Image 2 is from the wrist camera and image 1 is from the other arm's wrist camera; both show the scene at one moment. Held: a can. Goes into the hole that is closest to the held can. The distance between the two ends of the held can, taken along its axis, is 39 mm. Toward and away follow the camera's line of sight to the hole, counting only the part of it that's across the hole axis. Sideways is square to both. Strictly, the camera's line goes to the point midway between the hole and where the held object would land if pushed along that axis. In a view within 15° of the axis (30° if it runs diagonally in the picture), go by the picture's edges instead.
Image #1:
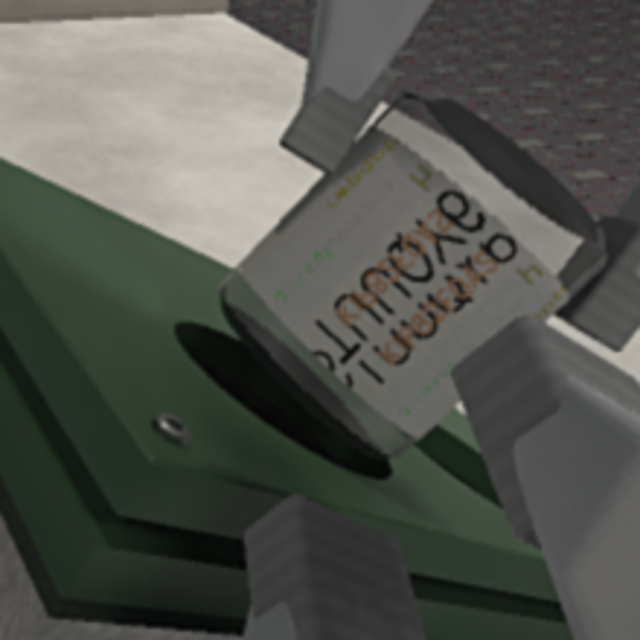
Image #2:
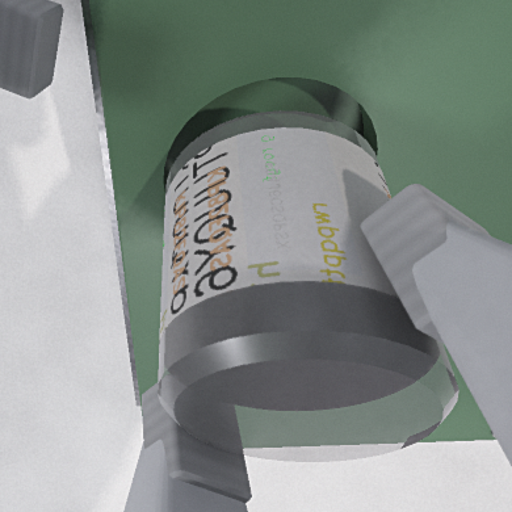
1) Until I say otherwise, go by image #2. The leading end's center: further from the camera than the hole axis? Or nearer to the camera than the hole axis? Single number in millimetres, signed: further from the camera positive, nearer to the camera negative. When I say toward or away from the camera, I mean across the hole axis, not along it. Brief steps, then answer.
Image #2: leading end at [266, 184], hole at [267, 173]
Image #1: leading end at [298, 376], hole at [281, 394]
Let g be the gap along the axis, d the offset away from image #2's camera, and s the offset to the right in image #2
s ≈ -0.8 mm
In image #2 it looks 1.6 mm out along the axis: 0.62 g + 0.79 d = 1.6
In image #1 it looks 3.4 mm out along the axis: 0.97 g + 0.21 d + 0.07 s = 3.4
Solving: g = 3.8 mm, d = -0.9 mm
So: -0.9
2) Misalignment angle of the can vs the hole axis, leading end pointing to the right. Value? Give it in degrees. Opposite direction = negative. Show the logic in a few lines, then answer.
Leading end at [266, 184]
30 mm back along its center line: [289, 347]
If it were straight, that would be at [321, 327]
The difference has a component of 37.6 px to the left
At about 8.23 px/mm, that's 37.6 / 8.23 = 4.6 mm
Its back end leans asin(4.6 / 30) = 9° that way, so its leading end points to the right
So: 9
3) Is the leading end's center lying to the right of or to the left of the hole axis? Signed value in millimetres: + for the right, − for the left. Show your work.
Leading end at [266, 184], hole at [267, 173]
Gap along the axis ≈ 3.7 mm
Pushed straight in, it lands at [261, 171]
Its miss has a component of 4.5 px to the left
Scale that way ≈ 6.04 px/mm
Offset = 4.5 / 6.04 = 0.7 mm
So: -0.7
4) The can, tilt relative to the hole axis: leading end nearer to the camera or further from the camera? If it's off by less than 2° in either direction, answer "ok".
nearer
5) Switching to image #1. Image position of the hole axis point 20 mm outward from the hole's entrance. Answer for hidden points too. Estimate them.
[362, 277]
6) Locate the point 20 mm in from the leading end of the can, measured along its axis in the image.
[401, 273]
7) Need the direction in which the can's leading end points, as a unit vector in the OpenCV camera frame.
[-0.66, 0.72, 0.20]
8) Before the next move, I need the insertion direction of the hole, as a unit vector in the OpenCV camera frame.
[-0.52, 0.83, 0.20]
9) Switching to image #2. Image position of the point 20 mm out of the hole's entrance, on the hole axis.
[299, 253]
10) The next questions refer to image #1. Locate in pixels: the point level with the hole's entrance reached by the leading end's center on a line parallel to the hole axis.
[283, 397]
